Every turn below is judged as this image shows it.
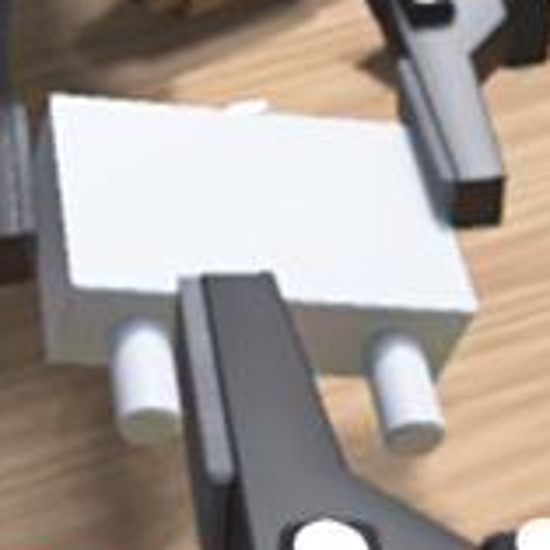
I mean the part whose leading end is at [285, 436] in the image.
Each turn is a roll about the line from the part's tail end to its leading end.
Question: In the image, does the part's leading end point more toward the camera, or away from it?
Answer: toward

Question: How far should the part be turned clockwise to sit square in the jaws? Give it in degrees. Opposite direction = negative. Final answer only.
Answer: -17

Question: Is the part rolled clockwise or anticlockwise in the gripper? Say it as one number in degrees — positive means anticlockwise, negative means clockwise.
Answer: -17
